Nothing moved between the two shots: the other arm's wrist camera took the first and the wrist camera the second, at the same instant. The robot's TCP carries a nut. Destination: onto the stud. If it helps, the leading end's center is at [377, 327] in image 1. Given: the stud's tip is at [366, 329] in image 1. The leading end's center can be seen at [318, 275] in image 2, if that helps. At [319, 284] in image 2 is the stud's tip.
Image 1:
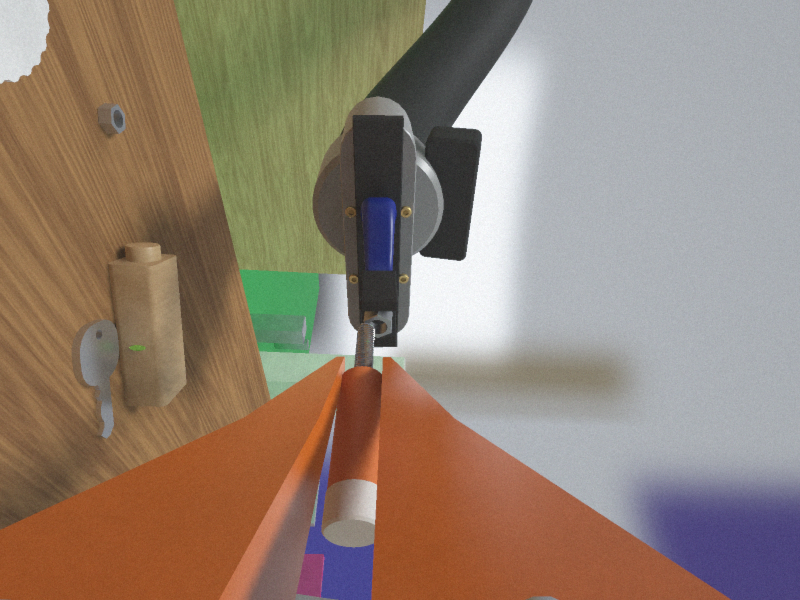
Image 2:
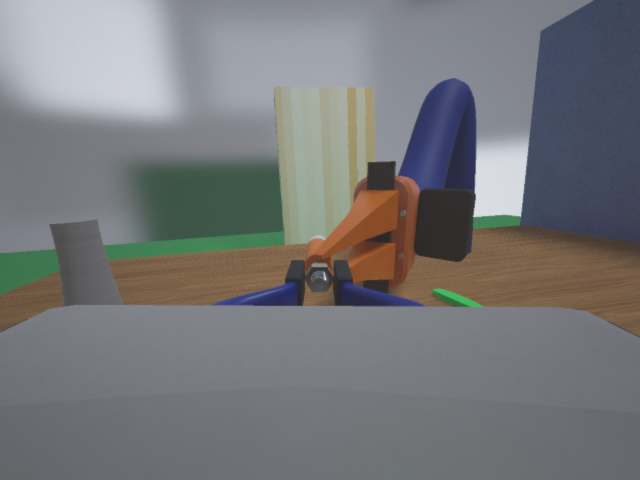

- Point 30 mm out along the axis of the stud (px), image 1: [369, 279]
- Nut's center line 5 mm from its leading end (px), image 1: [378, 317]
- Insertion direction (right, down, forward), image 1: [0.01, 0.61, -0.80]
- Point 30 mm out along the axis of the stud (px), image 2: [320, 322]
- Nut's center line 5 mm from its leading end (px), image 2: [319, 279]
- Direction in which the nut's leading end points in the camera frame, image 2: [-0.05, -0.15, 0.99]
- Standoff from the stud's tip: 1.2 mm
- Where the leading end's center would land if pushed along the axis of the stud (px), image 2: [318, 274]
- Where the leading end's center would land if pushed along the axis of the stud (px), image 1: [377, 329]
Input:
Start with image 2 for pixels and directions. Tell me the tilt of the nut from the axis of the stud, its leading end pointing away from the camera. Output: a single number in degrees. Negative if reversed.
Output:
3
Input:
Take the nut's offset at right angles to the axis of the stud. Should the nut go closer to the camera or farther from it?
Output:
Farther
